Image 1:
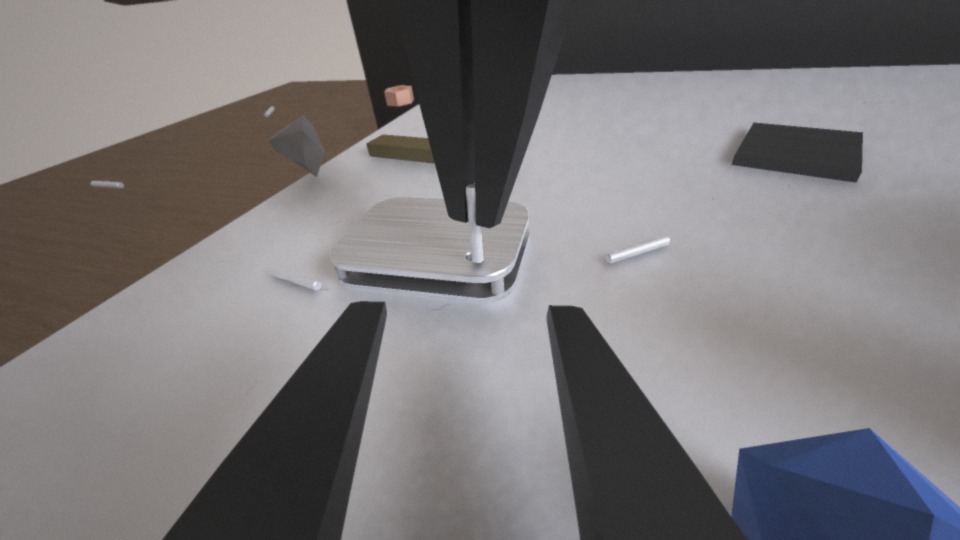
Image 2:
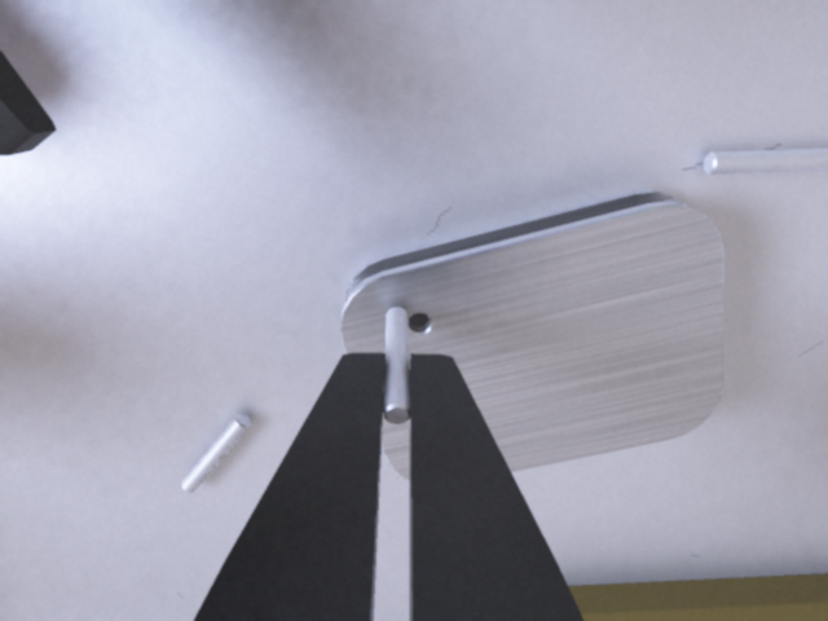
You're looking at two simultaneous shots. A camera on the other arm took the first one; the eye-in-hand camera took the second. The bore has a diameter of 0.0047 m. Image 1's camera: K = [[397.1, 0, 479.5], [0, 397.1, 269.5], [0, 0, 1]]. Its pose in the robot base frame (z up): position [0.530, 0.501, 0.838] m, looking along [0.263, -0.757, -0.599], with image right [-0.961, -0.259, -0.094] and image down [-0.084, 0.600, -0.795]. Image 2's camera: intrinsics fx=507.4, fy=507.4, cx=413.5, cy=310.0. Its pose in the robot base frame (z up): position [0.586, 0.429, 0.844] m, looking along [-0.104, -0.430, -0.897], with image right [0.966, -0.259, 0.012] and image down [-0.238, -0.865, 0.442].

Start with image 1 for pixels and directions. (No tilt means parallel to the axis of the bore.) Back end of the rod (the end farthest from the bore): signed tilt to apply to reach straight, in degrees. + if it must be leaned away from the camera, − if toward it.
-5°

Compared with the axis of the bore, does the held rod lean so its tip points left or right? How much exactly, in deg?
2 deg left

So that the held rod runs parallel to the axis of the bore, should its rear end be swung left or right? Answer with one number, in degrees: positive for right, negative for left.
-2

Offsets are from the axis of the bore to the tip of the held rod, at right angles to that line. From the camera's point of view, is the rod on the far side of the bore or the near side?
The near side

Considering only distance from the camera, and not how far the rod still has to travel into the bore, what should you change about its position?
Move it farther from the camera
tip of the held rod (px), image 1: [477, 260]
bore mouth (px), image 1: [471, 256]
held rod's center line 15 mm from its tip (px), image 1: [474, 225]
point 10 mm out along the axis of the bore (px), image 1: [468, 234]
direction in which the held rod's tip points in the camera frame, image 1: [0.06, 0.85, 0.52]
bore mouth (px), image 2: [419, 324]
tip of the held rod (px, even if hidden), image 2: [397, 314]
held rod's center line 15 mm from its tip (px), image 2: [397, 359]
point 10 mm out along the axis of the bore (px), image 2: [420, 348]
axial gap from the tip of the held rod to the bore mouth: 1 mm
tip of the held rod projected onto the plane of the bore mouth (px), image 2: [397, 313]
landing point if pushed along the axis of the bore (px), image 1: [477, 262]

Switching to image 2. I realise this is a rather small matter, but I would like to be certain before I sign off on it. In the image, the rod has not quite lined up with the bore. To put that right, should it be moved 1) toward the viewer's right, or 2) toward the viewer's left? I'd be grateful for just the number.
1

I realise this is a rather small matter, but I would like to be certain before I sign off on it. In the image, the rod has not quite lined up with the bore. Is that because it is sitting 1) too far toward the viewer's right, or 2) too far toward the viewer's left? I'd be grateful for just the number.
2
